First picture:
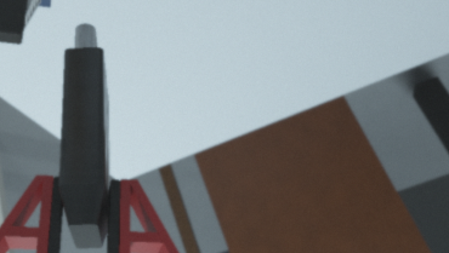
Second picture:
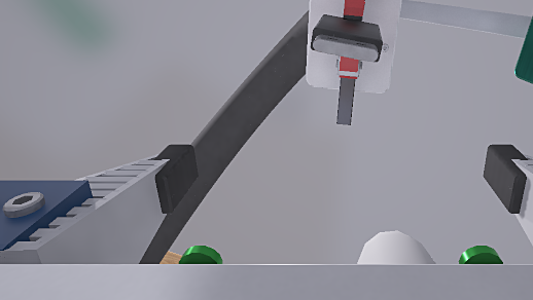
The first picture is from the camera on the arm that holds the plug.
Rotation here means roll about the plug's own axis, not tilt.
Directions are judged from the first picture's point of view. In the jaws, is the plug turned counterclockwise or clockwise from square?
Counterclockwise

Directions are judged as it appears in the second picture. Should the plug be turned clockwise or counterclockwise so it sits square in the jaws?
Counterclockwise

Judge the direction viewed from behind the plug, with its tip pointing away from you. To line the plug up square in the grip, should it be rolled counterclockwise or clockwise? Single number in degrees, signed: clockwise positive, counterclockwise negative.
+6
